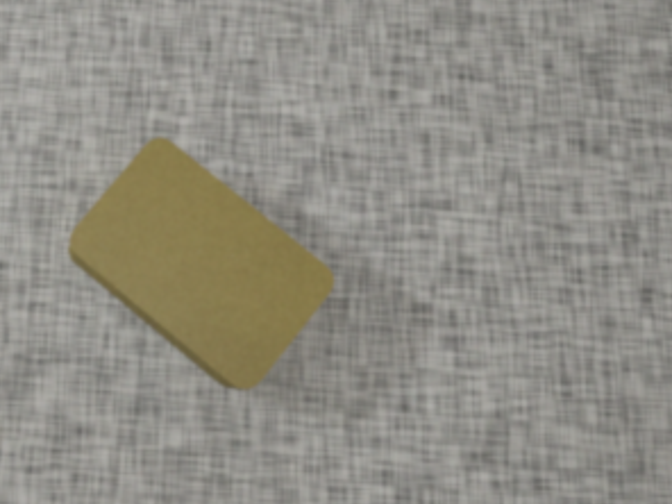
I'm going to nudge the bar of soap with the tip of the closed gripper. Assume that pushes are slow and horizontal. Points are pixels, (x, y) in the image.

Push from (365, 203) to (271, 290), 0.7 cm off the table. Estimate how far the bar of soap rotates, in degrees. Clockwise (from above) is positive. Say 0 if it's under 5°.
22
